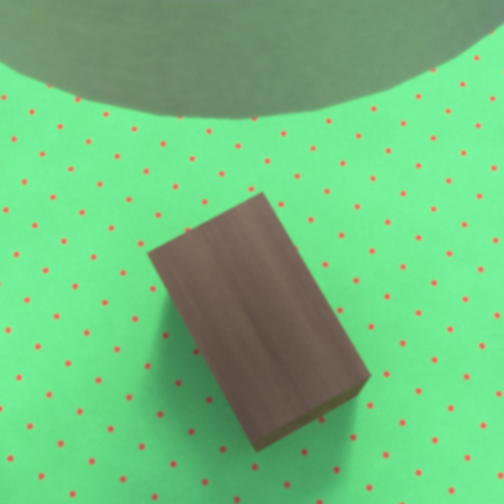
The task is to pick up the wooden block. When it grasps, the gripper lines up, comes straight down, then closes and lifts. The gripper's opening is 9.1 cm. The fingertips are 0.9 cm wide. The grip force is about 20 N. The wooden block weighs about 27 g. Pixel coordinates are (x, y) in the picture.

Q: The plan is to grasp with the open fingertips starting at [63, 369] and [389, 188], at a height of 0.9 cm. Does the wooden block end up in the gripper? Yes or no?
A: Yes
